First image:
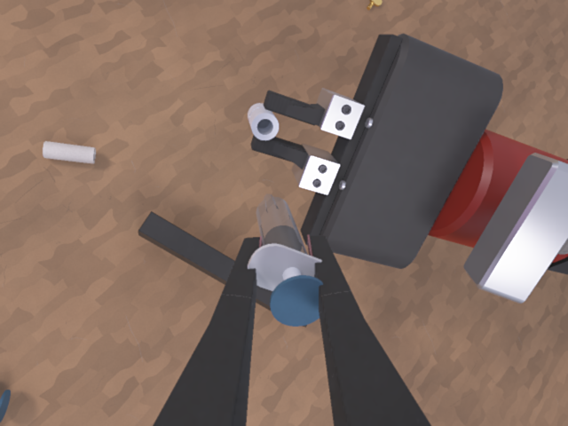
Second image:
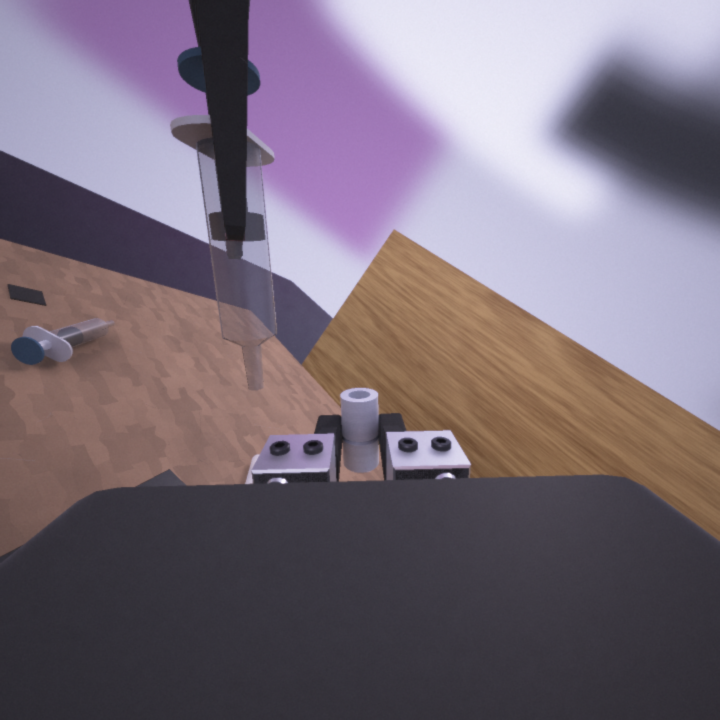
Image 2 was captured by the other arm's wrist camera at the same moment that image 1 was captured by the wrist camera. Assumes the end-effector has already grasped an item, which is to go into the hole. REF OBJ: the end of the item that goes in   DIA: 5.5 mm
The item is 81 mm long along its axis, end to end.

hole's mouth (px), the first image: [265, 126]
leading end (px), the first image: [268, 197]
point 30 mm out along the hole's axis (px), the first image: [273, 144]
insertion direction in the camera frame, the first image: [-0.15, -0.43, 0.89]
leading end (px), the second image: [256, 387]
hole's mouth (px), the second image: [359, 394]
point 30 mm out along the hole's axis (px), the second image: [356, 306]
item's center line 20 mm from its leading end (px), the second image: [248, 322]
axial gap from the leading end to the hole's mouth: 7.6 mm
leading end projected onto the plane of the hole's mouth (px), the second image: [258, 410]
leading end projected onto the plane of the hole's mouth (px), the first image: [266, 192]

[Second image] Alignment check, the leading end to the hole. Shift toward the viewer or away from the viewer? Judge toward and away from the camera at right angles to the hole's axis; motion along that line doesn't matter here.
away

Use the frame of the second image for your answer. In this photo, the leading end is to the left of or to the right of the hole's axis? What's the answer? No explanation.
left

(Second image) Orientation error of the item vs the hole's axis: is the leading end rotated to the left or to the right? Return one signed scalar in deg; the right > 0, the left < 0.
0

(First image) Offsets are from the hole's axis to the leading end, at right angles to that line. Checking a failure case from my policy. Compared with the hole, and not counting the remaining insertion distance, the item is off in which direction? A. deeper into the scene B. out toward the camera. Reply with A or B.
A

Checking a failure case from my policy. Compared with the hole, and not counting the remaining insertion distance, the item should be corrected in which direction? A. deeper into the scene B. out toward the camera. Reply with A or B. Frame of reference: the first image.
B
